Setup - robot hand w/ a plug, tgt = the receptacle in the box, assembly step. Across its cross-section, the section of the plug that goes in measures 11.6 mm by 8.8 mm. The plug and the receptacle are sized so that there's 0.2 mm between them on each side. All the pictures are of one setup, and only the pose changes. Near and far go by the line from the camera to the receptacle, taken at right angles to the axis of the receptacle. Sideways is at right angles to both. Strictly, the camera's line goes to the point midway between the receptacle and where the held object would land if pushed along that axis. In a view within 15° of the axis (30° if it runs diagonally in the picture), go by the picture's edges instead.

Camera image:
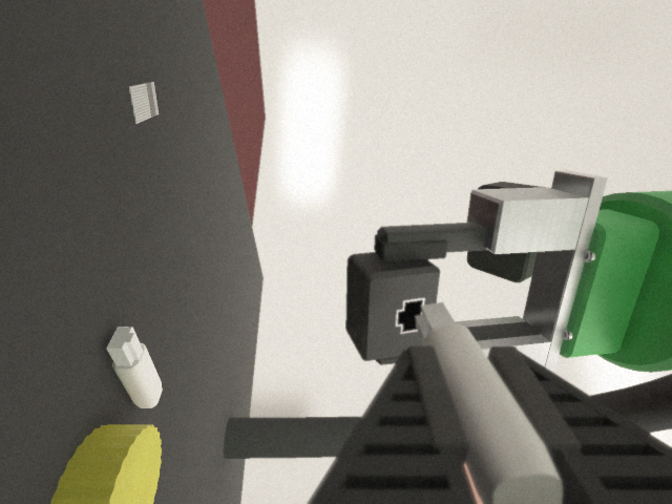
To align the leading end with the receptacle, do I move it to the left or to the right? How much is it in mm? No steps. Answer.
4 mm left
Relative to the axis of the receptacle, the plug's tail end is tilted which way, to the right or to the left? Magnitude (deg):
11° left
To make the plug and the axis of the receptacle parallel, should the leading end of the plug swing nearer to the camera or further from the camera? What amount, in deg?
12° nearer
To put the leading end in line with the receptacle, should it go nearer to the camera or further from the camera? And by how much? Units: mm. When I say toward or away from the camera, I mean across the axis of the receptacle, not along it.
4 mm further
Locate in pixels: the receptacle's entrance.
x=412, y=316

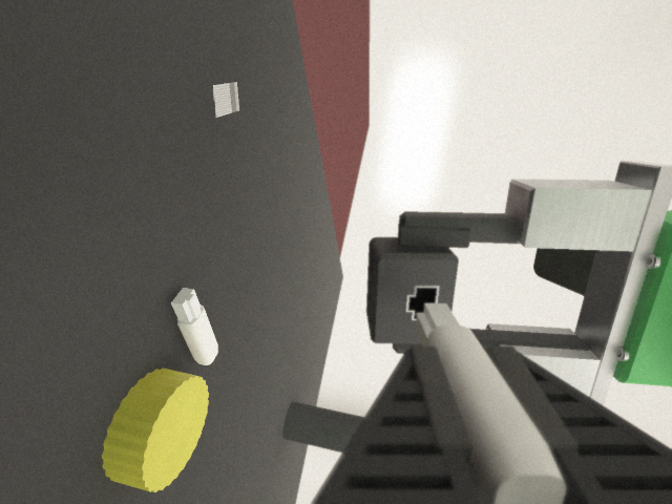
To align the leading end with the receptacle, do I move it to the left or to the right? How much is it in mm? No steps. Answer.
0 mm
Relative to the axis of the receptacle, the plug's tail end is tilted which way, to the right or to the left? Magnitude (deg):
0°
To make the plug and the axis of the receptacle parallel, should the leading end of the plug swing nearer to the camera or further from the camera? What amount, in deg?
0°
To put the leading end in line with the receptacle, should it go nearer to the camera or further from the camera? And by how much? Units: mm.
0 mm
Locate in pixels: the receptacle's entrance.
x=425, y=303
